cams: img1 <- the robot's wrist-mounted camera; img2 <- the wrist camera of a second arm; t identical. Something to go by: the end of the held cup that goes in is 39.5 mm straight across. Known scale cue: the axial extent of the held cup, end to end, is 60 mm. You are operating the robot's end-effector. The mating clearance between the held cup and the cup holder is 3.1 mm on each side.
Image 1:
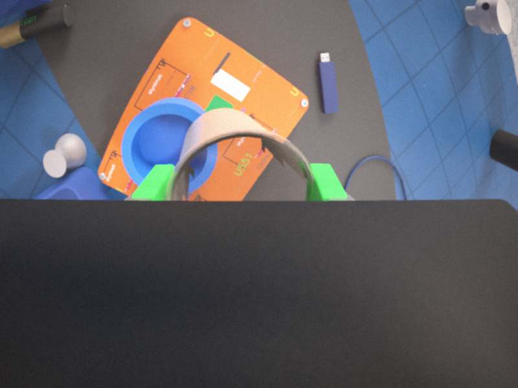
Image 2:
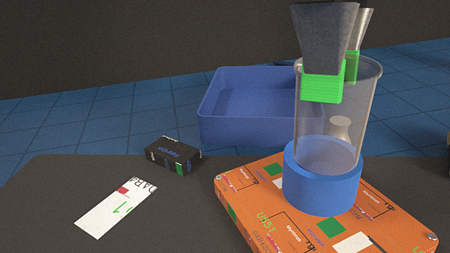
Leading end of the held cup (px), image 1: (223, 148)
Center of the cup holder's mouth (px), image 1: (168, 152)
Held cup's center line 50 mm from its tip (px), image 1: (239, 192)
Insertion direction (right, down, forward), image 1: [-0.22, -0.44, 0.87]
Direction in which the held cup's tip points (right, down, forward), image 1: [-0.22, -0.44, 0.87]
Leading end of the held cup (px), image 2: (324, 154)
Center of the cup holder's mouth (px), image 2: (322, 155)
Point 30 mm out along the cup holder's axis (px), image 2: (326, 121)
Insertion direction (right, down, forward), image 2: [0.07, 0.85, 0.53]
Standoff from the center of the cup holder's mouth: 24.0 mm
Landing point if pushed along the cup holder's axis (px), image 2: (320, 183)
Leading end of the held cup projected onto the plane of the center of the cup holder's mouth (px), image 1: (220, 136)
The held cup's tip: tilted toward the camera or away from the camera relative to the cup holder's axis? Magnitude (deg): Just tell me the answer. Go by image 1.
0 deg
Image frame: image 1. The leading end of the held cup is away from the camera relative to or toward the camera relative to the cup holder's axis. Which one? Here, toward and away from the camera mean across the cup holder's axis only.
Toward
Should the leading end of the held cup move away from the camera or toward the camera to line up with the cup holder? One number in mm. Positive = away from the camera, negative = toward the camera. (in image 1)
+11.0
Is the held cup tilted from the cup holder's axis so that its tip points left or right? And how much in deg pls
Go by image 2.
0 deg
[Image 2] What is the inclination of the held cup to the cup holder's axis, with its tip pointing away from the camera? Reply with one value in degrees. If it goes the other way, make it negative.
0
